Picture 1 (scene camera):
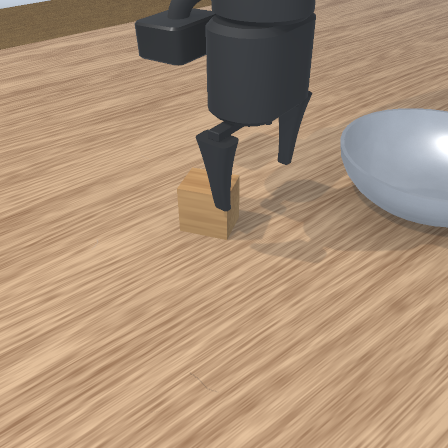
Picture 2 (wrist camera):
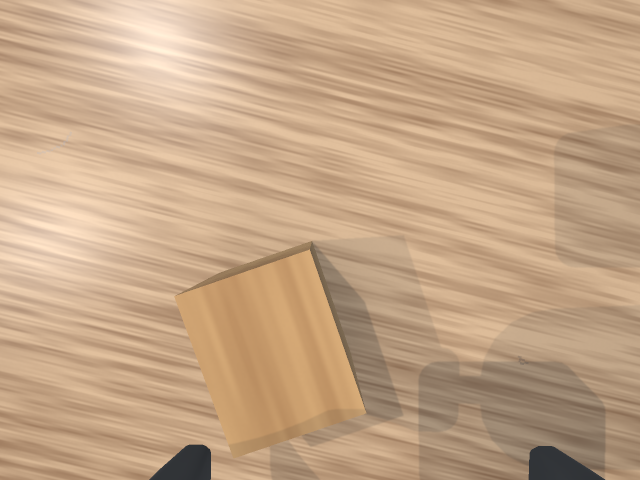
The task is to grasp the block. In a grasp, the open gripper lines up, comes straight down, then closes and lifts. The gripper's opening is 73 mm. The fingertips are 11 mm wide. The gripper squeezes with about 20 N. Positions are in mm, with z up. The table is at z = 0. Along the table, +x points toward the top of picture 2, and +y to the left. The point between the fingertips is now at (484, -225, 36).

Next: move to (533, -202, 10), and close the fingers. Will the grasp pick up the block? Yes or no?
No
